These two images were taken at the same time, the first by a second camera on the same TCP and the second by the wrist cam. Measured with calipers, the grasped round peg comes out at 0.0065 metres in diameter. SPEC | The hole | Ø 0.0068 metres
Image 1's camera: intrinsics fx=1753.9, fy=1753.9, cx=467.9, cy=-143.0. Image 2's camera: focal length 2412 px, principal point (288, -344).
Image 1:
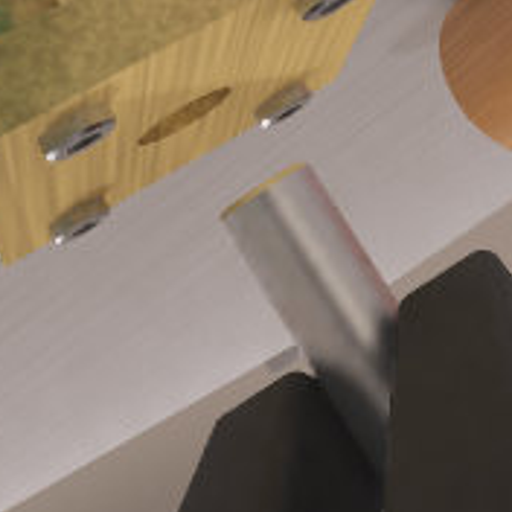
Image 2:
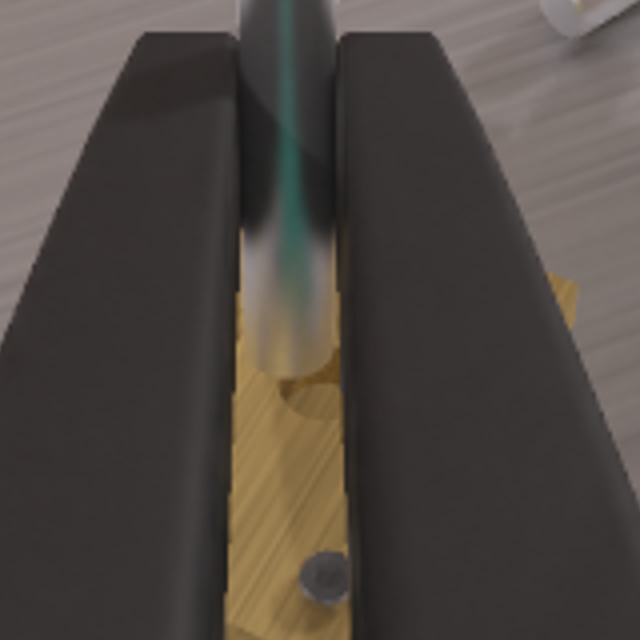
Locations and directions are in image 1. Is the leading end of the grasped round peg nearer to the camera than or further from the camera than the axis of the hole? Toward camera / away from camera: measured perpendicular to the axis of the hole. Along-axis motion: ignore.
Nearer
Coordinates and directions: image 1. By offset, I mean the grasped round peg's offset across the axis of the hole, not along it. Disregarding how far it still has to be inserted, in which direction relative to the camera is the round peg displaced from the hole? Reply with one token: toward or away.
toward
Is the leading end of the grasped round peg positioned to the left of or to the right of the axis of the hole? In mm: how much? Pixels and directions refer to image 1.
Right, 1.8 mm
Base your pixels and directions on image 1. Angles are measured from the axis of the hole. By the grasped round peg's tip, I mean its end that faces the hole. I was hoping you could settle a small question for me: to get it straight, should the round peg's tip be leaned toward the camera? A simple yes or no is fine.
No
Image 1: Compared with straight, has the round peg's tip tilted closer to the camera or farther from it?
Closer to the camera.
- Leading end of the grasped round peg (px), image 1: (260, 186)
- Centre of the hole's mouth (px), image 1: (185, 116)
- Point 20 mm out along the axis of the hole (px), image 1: (347, 395)
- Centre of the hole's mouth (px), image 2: (324, 382)
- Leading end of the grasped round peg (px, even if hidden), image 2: (289, 347)
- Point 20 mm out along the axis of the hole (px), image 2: (326, 200)
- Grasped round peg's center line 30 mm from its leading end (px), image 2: (286, 20)
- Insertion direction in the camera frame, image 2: [0.00, 0.81, 0.59]
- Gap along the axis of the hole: 6.7 mm
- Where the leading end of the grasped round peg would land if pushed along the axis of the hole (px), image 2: (289, 405)
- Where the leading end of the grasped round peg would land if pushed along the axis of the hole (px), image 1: (206, 94)
